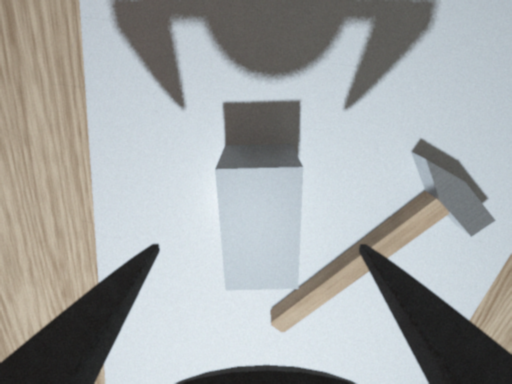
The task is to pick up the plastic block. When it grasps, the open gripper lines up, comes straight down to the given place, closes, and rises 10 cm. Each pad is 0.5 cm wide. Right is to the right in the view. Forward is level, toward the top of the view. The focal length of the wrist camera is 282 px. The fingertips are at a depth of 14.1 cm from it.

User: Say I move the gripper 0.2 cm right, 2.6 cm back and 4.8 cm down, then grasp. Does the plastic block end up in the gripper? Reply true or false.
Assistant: true

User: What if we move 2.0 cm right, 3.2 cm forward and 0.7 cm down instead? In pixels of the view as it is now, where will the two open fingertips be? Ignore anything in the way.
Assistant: (197, 182) and (405, 183)

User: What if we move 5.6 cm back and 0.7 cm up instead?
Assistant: (169, 339) and (348, 339)
